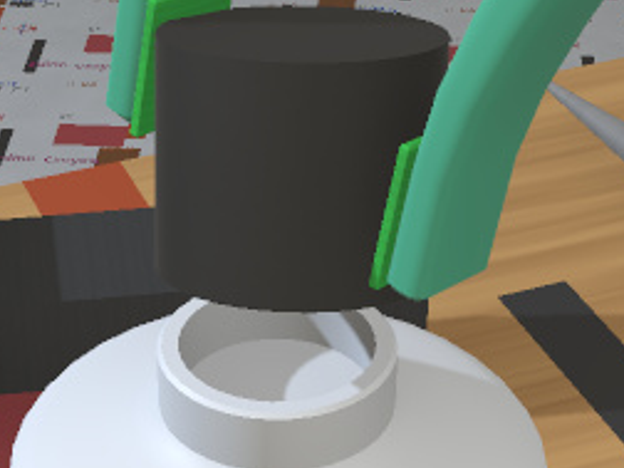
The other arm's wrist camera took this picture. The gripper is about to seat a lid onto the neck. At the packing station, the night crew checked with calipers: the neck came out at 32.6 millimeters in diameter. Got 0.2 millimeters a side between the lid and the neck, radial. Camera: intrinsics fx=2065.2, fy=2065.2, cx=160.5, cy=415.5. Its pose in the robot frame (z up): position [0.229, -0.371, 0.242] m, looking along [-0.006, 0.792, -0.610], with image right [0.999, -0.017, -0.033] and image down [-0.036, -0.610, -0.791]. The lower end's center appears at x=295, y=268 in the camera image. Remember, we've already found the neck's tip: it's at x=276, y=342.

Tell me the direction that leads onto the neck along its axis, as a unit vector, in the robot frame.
[0.00, 0.00, -1.00]
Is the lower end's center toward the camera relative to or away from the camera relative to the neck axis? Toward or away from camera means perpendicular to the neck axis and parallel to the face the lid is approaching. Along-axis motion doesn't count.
Toward
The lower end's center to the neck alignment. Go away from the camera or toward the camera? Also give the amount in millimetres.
Away, 1 mm
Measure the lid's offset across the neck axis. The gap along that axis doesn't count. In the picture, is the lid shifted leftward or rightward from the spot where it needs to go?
It's shifted rightward.
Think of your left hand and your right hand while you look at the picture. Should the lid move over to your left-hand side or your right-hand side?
It should move over to the left-hand side.
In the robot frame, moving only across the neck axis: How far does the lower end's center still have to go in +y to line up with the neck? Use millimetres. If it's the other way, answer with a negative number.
+1
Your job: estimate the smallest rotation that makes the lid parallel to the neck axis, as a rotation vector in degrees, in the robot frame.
[16, -2, 0]
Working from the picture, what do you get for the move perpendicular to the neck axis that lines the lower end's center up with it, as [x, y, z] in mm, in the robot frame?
[-2.4, 1.2, 0.0]
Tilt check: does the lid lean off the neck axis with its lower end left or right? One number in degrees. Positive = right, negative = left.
-1
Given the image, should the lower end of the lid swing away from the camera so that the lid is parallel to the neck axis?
Yes
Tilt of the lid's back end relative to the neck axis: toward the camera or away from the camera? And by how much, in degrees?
Away, 16°
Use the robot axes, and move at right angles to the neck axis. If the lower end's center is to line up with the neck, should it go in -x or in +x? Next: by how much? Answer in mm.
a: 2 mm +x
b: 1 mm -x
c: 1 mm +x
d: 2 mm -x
d
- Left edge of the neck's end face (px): x=161, y=341
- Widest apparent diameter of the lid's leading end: 281 px
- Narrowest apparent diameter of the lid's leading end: 84 px
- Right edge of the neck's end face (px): x=392, y=342
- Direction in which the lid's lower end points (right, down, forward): [0.00, 0.93, 0.37]
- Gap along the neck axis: 13 mm
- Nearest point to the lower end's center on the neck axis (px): x=276, y=263
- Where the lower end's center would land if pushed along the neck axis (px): x=295, y=346
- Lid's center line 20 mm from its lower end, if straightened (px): x=296, y=134
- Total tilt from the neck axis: 16°
